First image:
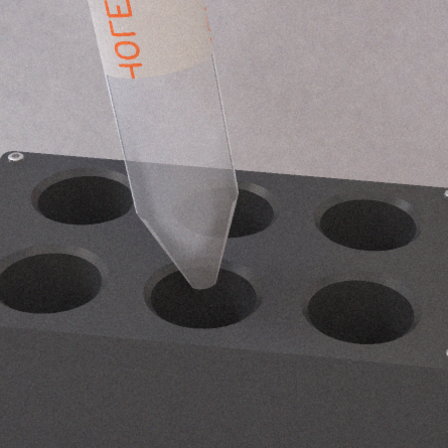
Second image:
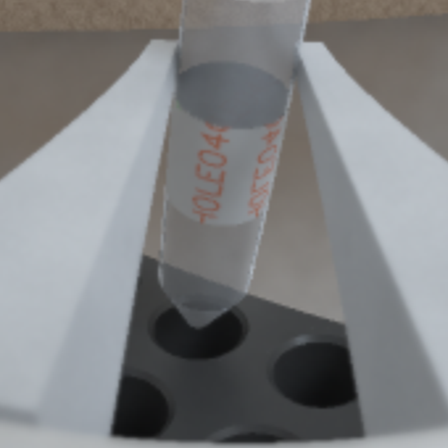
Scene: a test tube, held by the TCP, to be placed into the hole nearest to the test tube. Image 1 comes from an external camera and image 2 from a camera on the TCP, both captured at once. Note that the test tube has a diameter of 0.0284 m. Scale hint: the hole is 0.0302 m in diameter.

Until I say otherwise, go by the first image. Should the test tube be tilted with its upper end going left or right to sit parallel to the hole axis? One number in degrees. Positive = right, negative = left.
+10
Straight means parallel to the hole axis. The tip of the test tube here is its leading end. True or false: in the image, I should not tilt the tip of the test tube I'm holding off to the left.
False
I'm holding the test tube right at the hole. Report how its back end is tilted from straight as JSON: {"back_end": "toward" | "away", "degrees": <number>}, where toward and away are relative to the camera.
{"back_end": "away", "degrees": 10}
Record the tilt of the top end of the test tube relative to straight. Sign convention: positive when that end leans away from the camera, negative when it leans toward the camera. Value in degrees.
10°
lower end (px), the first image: x=203, y=283
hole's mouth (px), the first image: x=203, y=291
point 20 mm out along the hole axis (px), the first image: x=203, y=232
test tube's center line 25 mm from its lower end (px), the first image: x=187, y=202
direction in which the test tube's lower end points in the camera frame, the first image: [0.15, 0.87, 0.48]
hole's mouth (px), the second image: x=197, y=325
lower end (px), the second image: x=197, y=319
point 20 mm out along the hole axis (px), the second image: x=197, y=282
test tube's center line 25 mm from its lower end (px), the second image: x=204, y=276
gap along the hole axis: 2.9 mm
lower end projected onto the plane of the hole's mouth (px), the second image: x=197, y=325
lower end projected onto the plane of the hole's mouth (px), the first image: x=203, y=291
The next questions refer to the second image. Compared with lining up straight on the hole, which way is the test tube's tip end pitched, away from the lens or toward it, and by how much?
Away from the lens, 13°
